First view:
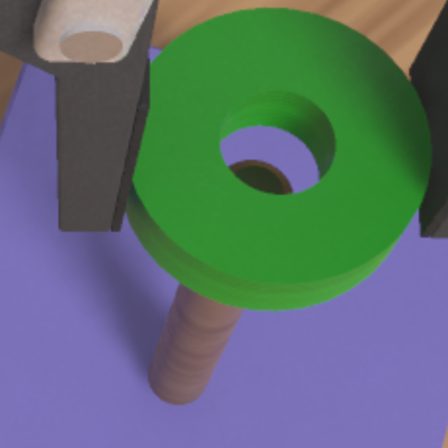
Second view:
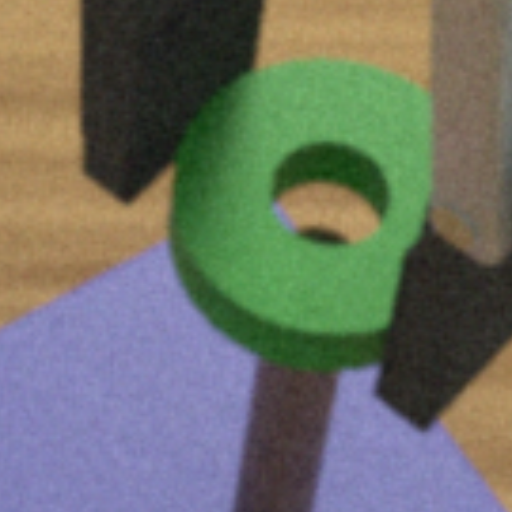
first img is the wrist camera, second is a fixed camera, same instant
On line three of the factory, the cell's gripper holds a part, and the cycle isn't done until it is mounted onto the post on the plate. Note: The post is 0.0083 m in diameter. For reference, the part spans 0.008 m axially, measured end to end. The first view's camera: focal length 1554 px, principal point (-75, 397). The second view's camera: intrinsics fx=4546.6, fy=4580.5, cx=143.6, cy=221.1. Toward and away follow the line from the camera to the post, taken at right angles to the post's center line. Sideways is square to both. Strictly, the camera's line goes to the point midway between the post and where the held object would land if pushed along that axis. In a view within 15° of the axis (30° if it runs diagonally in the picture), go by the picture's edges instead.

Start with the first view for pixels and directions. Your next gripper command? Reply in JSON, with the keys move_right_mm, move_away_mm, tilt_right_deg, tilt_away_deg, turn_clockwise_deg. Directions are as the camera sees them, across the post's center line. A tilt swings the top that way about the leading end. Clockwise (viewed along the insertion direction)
{"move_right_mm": -0.1, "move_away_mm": 0.1, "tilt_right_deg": 0, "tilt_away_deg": 0, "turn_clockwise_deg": 0}
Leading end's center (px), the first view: (263, 175)
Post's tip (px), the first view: (255, 191)
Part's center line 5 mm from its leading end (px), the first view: (272, 153)
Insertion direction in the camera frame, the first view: [0.03, 0.29, 0.96]
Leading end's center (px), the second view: (322, 235)
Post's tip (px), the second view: (318, 257)
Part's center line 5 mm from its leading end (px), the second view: (327, 207)
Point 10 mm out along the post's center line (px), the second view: (328, 203)
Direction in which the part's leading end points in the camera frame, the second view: [-0.06, 0.50, 0.86]
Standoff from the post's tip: 4 mm
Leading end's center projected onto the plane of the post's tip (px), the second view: (318, 256)
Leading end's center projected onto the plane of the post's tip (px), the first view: (256, 192)
